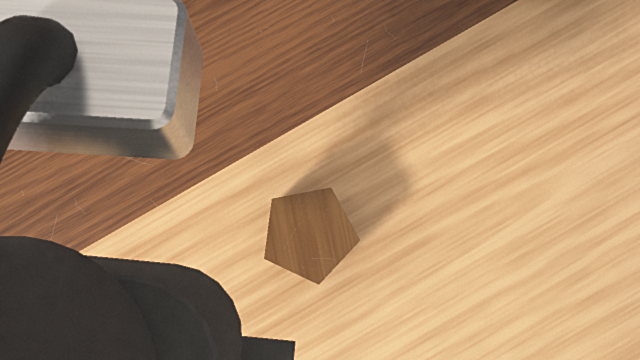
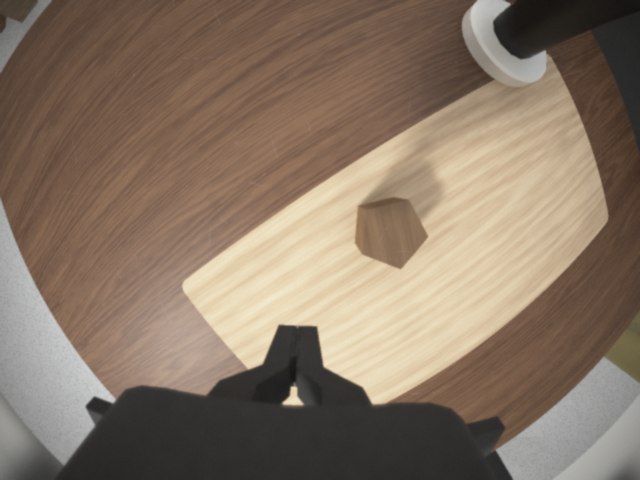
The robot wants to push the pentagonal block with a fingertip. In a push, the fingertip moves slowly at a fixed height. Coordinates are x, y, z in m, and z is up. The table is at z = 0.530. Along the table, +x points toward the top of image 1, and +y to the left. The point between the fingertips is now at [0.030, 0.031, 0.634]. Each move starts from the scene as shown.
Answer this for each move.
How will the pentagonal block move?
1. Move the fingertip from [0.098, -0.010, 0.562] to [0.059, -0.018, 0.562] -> It slides, and turns counterclockwise by about 25° (seen from above).
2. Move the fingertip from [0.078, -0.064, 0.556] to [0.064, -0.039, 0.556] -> It slides along with almost no turn.
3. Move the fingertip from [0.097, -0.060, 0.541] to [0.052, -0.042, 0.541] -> It slides, and turns clockwise by about 30° (seen from above).
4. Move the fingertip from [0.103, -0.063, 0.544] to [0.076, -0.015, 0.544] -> It slides, and turns counterclockwise by about 35° (seen from above).
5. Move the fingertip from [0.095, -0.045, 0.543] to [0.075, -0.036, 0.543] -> It slides along with almost no turn.
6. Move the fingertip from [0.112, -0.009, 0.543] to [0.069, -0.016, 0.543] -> It slides, and turns counterclockwise by about 10° (seen from above).
